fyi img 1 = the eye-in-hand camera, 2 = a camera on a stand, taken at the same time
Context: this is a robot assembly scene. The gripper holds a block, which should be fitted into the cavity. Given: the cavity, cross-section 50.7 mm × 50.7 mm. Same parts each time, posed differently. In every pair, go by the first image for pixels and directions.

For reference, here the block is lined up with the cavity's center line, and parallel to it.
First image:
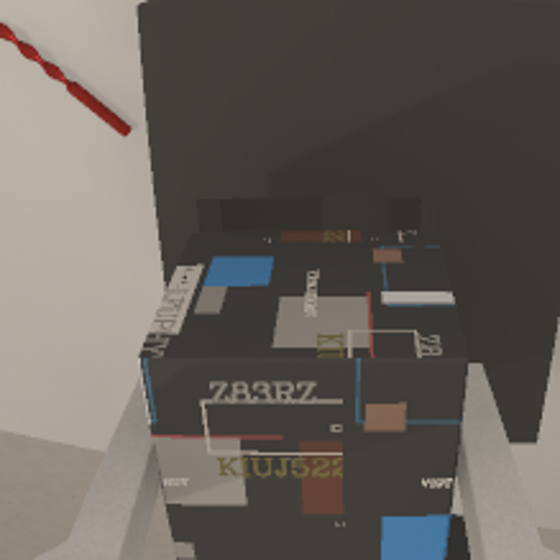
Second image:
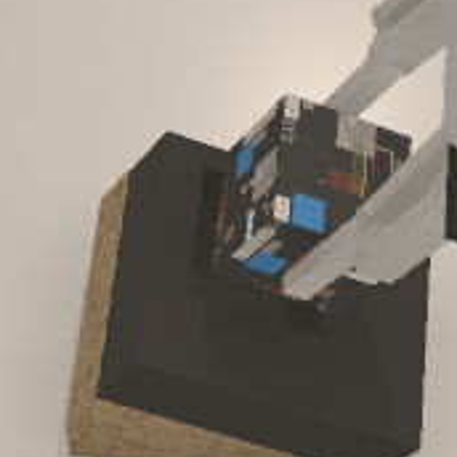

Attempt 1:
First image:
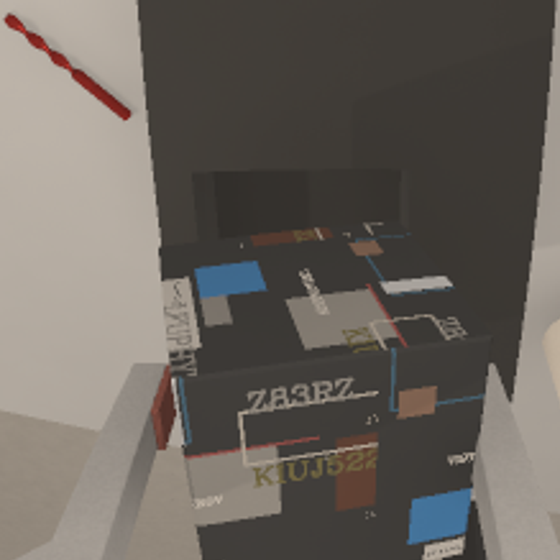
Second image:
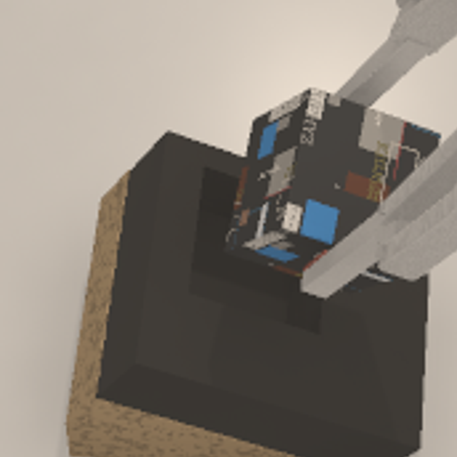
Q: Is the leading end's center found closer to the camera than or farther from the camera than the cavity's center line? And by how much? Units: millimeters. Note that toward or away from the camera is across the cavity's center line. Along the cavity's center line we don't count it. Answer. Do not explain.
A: 1.1 mm farther

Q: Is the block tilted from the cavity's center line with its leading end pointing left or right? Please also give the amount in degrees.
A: 14° left

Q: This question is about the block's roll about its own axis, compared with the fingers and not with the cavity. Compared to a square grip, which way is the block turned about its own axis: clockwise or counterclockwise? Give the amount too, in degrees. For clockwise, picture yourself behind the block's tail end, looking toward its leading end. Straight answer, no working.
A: 0°

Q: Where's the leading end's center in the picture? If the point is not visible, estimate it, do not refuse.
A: x=285, y=335

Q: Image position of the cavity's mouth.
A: x=303, y=268
